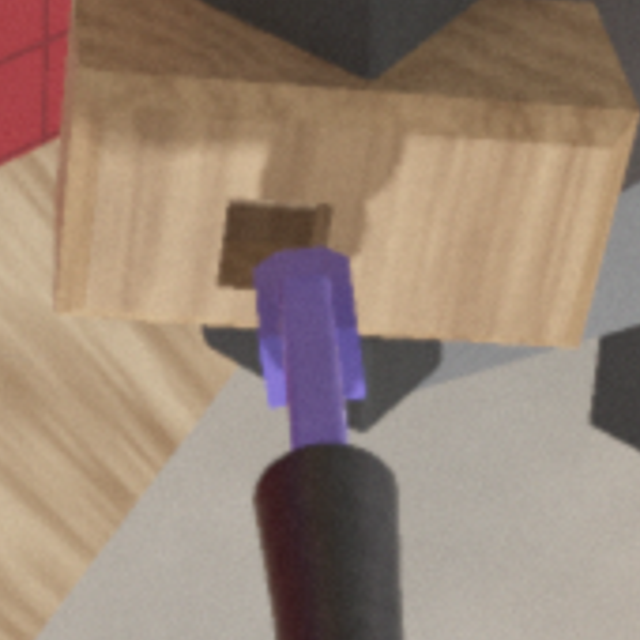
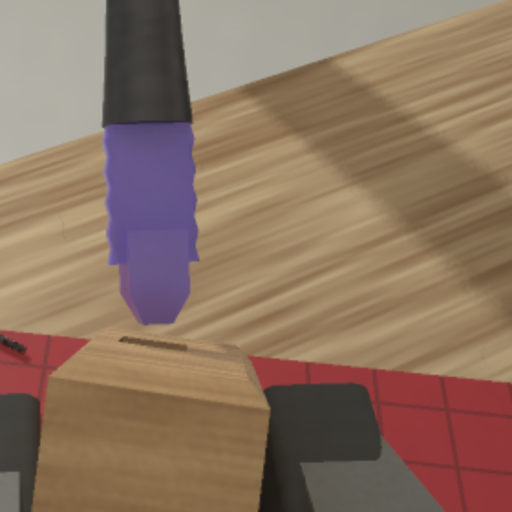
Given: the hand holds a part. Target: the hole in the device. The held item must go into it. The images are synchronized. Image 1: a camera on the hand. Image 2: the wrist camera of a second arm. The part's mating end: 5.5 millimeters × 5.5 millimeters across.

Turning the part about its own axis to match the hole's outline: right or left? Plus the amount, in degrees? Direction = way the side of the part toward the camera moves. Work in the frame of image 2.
left, 14°

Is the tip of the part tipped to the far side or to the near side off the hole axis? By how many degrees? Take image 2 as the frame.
0°

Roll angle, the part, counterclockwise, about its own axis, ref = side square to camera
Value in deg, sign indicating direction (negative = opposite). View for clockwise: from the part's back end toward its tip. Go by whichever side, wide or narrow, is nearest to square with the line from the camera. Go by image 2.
11

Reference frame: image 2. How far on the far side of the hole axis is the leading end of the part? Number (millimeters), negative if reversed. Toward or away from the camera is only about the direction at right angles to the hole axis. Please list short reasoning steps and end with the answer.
Image 2: tip at (155, 323), hole at (153, 343)
Image 1: tip at (302, 266), hole at (274, 246)
Let g be the gap along the axis, d the offset away from image 2's camera, and s the offset to the right in image 2
s ≈ -0.1 mm
In image 2 it looks 1.9 mm out along the axis: 1.0 g + 0.09 d = 1.9
In image 1 it looks 1.5 mm across the axis (right is positive): -0.98 d + 0.22 s = 1.5
Solving: g = 2.0 mm, d = -1.6 mm
=> -1.6

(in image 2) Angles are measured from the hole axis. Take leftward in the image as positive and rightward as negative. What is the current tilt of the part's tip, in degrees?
-9°
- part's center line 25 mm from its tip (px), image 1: (335, 591)
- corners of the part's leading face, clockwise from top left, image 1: (277, 251), (323, 246), (327, 280), (281, 286)
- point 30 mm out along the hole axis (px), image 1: (322, 571)
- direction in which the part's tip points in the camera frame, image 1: [-0.03, -0.73, 0.69]
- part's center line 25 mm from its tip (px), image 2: (144, 56)
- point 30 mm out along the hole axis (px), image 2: (192, 28)
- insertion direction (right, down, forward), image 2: [-0.13, 0.99, -0.03]
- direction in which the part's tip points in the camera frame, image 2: [0.04, 1.00, -0.05]
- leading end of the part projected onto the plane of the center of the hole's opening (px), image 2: (152, 345)
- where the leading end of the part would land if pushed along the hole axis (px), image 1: (299, 248)
